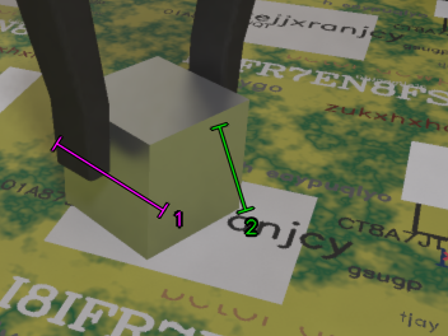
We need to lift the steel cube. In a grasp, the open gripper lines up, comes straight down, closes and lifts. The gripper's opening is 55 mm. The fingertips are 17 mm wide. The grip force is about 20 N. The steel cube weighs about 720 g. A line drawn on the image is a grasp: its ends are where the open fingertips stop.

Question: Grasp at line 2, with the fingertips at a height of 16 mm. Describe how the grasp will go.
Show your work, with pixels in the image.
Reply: Open fingertips: (219, 126) and (245, 210)
Way in: clear.
The fingers overlap it by 29 mm from their tips.
They meet a corner or a slope.
That's too steep for friction to hold.
Answer: It slips out as the fingers close.
